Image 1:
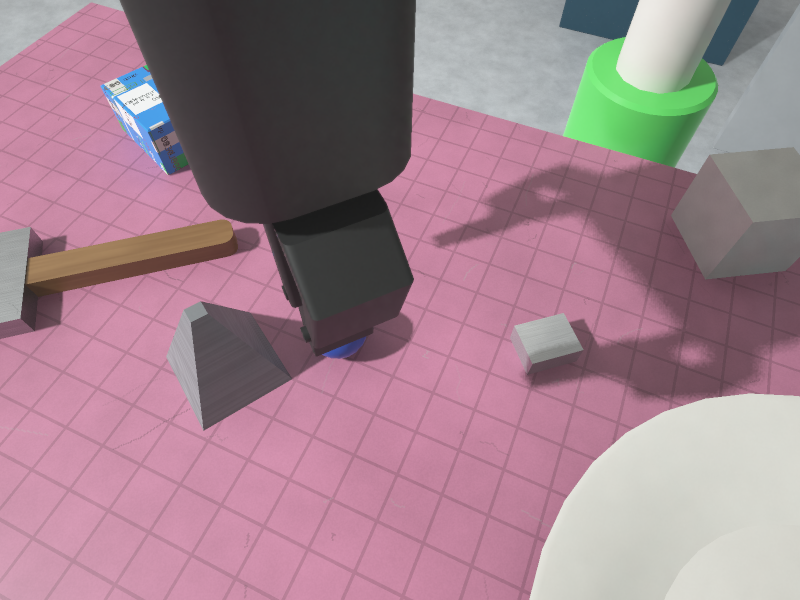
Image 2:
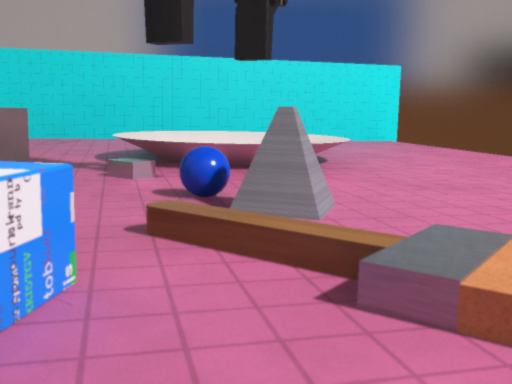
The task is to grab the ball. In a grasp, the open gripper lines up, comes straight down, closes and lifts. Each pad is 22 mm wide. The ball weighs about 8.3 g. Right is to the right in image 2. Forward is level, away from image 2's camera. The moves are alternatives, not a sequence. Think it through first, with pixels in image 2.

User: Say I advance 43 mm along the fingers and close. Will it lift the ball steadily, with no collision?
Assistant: Open fingertips: (174, 132) and (248, 128)
Their height above the table: 39 mm
Way in: clear.
Between the pads: nothing. They close 10 mm short of it.
Answer: No

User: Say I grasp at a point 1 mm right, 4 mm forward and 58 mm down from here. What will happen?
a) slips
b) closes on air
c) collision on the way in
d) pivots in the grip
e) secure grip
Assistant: Open fingertips: (178, 160) and (249, 151)
Their height above the table: 25 mm
Way in: clear.
The fingers overlap it by 5 mm from their tips.
They meet a corner or a slope.
That's too steep for friction to hold.
Answer: a
